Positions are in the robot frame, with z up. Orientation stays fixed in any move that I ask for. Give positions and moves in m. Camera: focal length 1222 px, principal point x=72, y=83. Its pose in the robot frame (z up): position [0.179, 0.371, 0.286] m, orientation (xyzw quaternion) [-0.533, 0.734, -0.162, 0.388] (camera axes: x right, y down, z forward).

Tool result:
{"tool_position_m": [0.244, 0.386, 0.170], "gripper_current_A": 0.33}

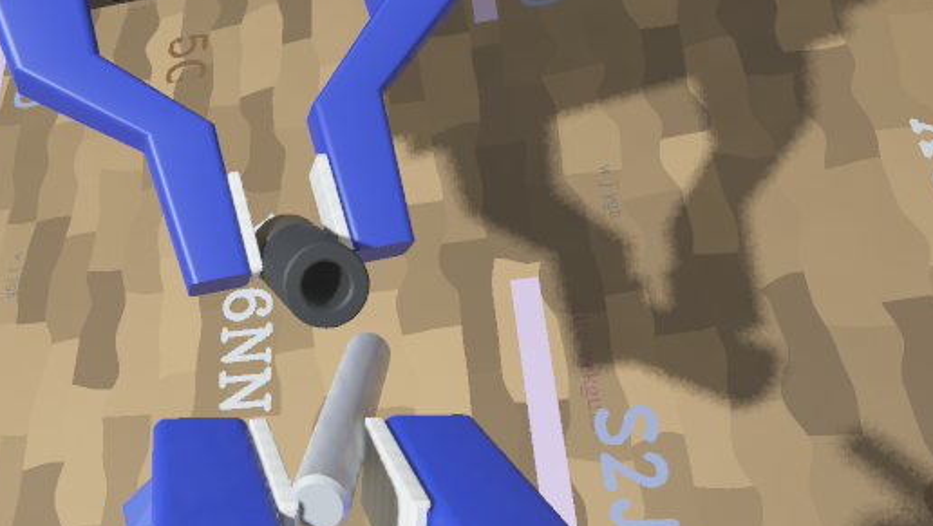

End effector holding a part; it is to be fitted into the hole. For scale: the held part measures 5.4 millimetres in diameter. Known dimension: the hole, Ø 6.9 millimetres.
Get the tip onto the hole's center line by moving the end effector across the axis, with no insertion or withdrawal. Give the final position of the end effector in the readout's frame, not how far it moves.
[0.247, 0.385, 0.173]
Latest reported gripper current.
0.33 A
